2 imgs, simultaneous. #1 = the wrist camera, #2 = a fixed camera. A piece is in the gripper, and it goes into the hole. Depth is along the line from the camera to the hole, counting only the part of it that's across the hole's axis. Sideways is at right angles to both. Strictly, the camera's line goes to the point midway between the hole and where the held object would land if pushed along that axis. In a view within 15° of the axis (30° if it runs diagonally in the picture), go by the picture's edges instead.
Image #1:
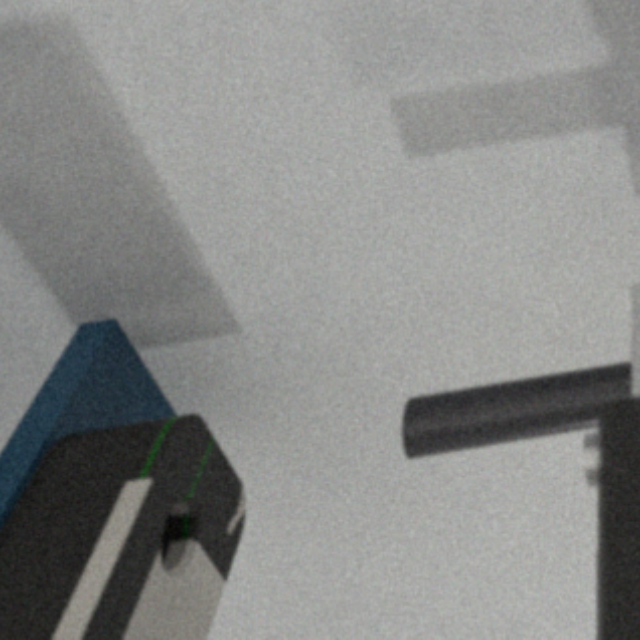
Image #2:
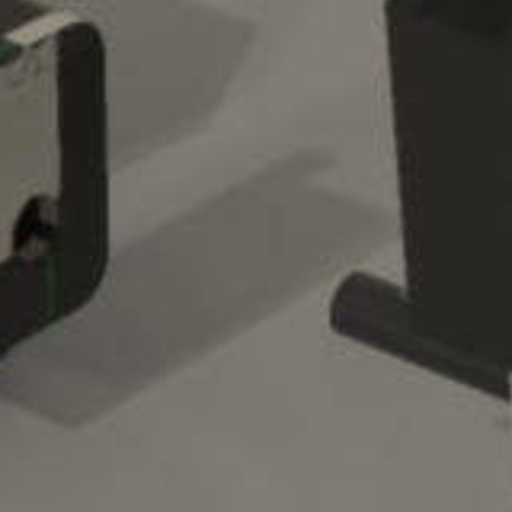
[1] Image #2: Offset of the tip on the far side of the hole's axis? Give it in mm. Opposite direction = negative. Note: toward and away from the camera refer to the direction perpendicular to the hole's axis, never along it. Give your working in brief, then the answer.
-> Image #2: tip at (351, 302), hole at (39, 230)
Image #1: tip at (410, 427), hole at (181, 534)
Let g be the gap along the axis, d the offset away from image #2's camera, and s the offset downward in image #2
s ≈ -5.2 mm
In image #2 it looks 33.1 mm out along the axis: 0.8 g + 0.6 d = 33.1
In image #1 it looks -7.6 mm across the axis (down is positive): -0.92 d - 0.39 s = -7.6
Solving: g = 33.5 mm, d = 10.5 mm
Answer: 10.5

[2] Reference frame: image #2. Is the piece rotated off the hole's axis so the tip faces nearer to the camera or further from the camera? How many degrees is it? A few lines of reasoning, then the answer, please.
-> Tip at (351, 302)
10 mm back along its center line: (426, 332)
If it were straight, that would be at (426, 332)
The difference has a component of 0.0 px nearer to the camera
At about 5.21 px/mm, that's 0.0 / 5.21 = 0.0 mm
Its rear end leans asin(0.0 / 10) = 0° that way
Answer: 0°
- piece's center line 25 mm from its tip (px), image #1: (597, 396)
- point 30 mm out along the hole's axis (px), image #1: (403, 496)
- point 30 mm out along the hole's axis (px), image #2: (253, 316)
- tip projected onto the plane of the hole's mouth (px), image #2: (111, 207)
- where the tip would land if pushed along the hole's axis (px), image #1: (153, 470)

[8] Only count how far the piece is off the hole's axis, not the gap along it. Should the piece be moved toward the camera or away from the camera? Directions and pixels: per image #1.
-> away from the camera

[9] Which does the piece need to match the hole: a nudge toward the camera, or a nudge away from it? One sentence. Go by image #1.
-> It needs a nudge away from the camera.
